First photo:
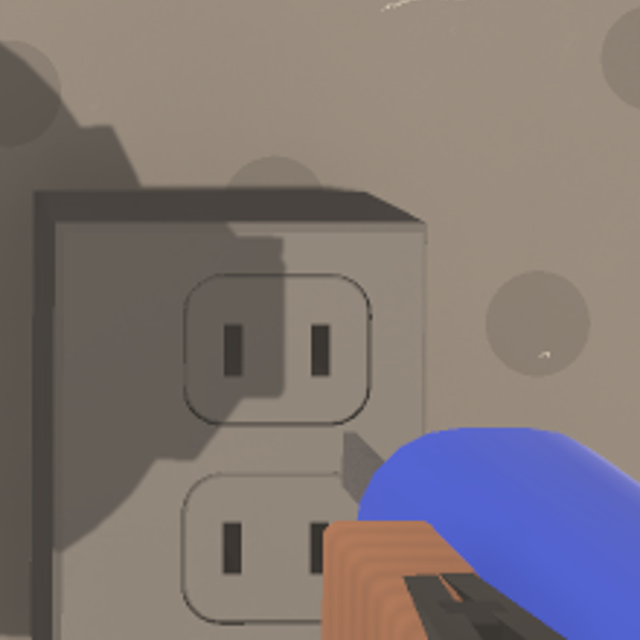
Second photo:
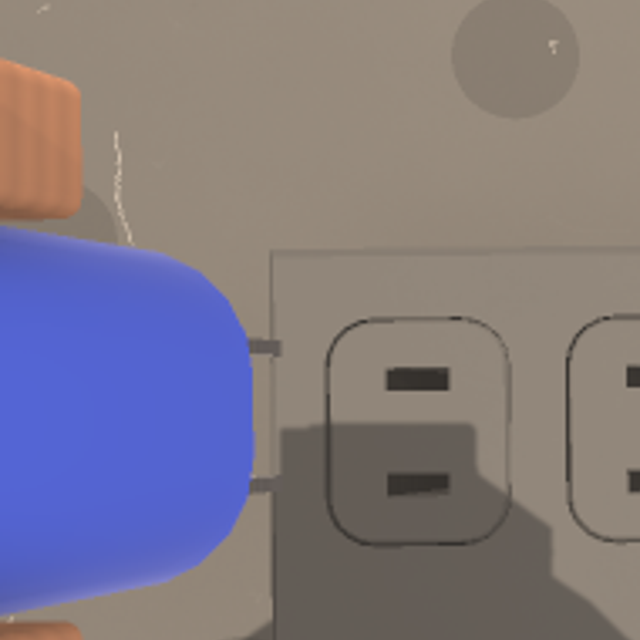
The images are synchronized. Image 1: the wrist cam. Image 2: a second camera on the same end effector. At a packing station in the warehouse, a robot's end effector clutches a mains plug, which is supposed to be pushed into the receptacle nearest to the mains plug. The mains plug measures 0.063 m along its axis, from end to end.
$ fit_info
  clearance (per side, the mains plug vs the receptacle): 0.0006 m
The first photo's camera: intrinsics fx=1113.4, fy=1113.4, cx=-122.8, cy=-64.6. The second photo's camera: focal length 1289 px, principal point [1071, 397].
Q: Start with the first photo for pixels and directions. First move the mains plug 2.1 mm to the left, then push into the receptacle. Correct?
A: Yes. It's already straight, so go ahead.
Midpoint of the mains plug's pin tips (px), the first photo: [402, 457]
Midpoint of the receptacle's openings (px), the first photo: [277, 350]
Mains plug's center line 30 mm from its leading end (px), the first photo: [567, 616]
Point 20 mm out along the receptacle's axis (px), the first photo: [337, 409]
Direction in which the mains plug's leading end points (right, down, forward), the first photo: [-0.02, 0.00, 1.00]
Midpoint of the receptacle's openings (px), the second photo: [418, 431]
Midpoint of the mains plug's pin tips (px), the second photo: [250, 416]
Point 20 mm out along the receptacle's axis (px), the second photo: [325, 435]
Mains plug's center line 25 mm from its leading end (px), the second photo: [45, 419]
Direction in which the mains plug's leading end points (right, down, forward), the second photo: [-0.01, 0.01, 1.00]
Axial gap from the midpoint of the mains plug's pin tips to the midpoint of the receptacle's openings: 32.7 mm
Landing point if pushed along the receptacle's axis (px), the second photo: [418, 414]
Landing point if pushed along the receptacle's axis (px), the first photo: [291, 350]
